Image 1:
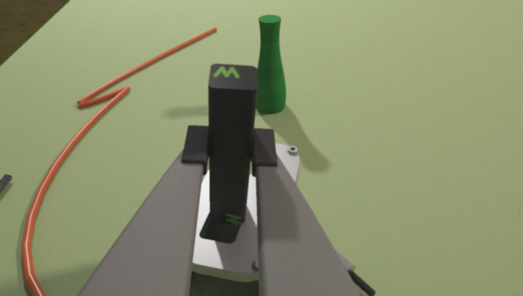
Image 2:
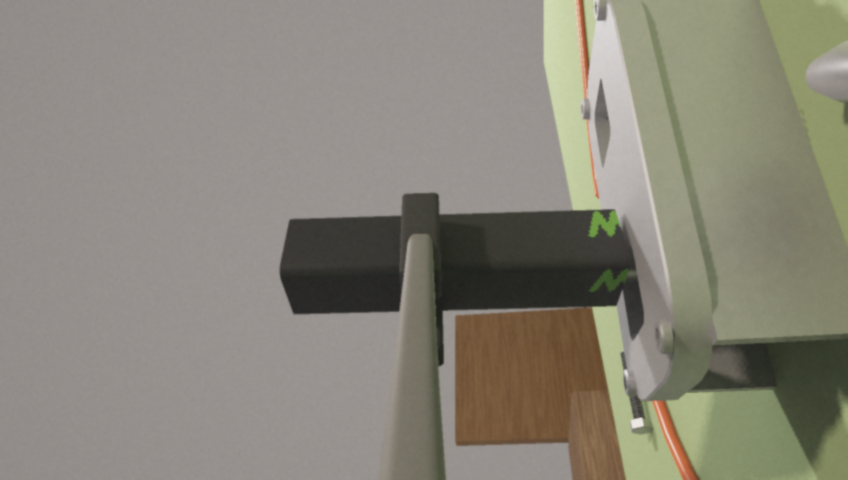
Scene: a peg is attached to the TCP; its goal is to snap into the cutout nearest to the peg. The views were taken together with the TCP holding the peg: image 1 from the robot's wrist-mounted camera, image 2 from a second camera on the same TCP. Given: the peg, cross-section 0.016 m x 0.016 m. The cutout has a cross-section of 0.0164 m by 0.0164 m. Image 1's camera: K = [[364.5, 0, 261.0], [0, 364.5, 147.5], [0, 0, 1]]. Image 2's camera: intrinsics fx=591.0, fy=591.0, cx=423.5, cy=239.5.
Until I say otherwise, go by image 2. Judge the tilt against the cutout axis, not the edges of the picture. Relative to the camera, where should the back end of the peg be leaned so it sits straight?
Away from the camera
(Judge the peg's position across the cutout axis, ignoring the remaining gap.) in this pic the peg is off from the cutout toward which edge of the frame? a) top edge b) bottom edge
a
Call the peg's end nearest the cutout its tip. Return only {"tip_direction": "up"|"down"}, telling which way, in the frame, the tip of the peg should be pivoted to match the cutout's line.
{"tip_direction": "up"}
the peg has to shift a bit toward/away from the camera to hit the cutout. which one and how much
toward, 2.4 mm
